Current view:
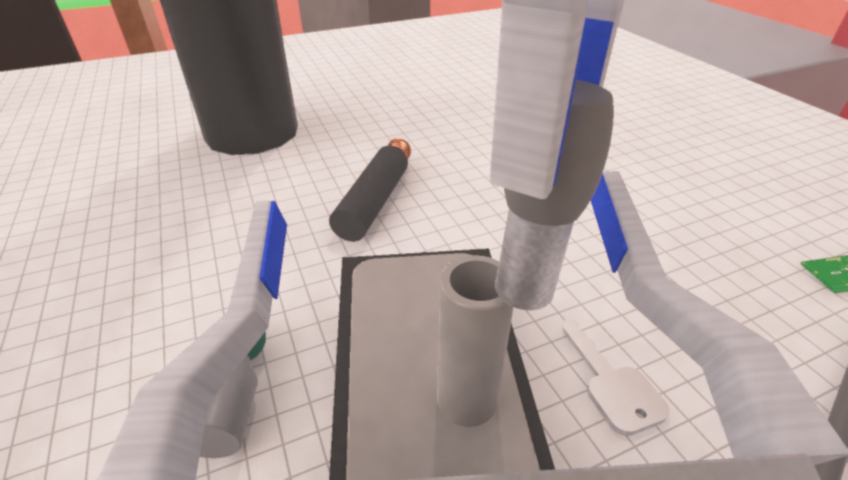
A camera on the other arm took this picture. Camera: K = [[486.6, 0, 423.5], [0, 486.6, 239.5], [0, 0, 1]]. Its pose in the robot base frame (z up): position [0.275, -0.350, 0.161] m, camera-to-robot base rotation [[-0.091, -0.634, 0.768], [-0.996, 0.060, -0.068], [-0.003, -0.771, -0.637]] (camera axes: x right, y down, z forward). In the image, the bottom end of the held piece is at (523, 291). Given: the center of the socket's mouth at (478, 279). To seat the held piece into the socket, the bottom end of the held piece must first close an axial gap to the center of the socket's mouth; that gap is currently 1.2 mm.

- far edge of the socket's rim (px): (481, 261)
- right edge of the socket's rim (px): (507, 284)
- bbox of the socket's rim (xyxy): [449, 260, 507, 301]
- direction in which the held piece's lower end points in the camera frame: [-0.05, 0.82, 0.57]
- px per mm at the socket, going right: 4.3
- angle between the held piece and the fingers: 5.6°
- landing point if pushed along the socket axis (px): (523, 295)
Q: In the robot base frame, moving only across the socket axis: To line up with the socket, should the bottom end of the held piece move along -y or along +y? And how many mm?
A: +y, 9.2 mm
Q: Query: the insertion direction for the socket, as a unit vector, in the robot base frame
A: [0.00, 0.00, -1.00]
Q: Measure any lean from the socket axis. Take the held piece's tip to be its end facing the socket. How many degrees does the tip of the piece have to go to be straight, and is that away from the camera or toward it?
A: 5.2°, away from the camera
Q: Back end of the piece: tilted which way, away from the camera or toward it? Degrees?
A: Away from the camera, 5.2°
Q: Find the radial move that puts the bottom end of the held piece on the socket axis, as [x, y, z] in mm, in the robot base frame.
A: [5.8, 9.2, 0.0]
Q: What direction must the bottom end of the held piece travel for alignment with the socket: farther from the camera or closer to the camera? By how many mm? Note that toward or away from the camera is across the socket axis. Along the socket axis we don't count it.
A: farther, 2.8 mm
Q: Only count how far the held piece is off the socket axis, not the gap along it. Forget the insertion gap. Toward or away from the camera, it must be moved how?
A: Away from the camera
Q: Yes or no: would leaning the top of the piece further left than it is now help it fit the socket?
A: yes
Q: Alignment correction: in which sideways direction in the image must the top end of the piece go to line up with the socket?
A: Left
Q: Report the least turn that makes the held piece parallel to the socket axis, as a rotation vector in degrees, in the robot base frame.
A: [-4, -4, 0]
